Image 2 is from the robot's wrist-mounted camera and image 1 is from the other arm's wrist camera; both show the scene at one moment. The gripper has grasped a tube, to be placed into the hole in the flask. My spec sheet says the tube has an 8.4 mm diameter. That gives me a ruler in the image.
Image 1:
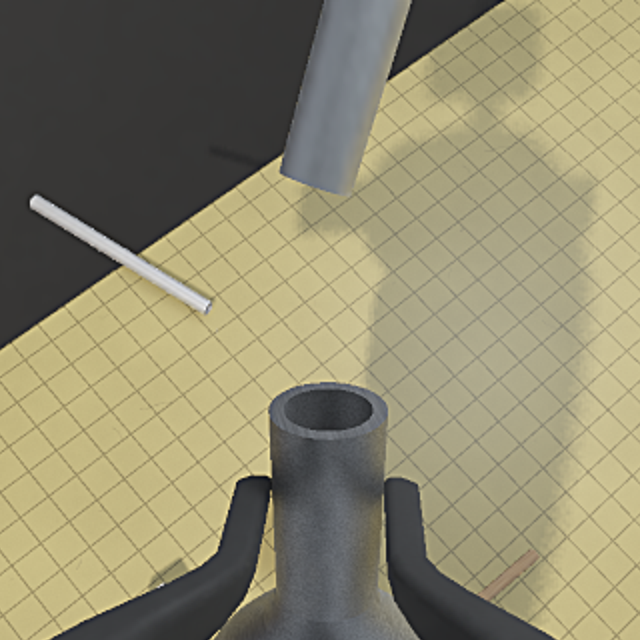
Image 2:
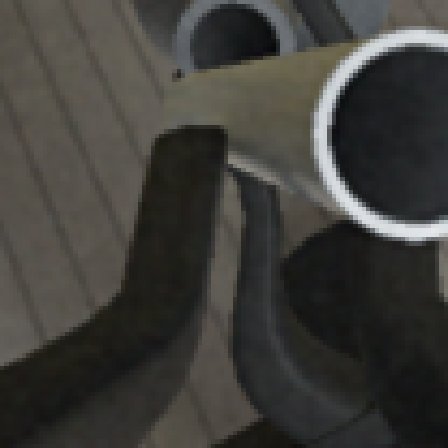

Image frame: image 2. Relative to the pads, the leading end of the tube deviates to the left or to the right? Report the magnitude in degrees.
left, 9.8°

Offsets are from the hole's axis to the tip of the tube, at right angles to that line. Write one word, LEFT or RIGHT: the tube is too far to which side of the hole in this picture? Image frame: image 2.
LEFT

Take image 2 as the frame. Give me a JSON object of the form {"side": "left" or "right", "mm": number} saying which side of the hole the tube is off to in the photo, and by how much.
{"side": "left", "mm": 1.8}

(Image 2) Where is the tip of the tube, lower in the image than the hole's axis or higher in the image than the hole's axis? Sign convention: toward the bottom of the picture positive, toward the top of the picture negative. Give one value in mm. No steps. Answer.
0.3

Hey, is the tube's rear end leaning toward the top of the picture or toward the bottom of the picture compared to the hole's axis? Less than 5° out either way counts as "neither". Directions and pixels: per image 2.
up

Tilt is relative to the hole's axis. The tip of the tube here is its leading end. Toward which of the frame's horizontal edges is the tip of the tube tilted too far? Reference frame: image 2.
Toward the bottom edge

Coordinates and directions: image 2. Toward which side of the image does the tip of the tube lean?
Left

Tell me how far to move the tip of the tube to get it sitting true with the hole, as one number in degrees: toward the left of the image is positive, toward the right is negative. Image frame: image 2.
-10.1°
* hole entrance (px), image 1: (328, 408)
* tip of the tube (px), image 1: (315, 184)
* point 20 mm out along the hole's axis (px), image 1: (329, 257)
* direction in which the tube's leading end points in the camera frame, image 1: [-0.30, 0.85, 0.43]
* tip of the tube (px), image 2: (199, 109)
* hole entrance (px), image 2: (234, 47)
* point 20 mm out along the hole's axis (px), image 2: (221, 88)
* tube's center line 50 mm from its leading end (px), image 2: (244, 114)
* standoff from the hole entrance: 27.9 mm
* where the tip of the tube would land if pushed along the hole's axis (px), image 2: (220, 49)
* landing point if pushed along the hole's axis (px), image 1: (315, 405)

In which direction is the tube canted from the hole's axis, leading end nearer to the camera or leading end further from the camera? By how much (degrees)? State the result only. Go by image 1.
nearer, 7.3°

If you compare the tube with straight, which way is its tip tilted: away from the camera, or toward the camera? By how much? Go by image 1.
Toward the camera, 7.3 degrees

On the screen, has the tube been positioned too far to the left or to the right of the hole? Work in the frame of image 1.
It has been positioned too far to the left.

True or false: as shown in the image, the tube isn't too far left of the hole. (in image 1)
False

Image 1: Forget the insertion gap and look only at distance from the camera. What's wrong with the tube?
Too far from the camera.
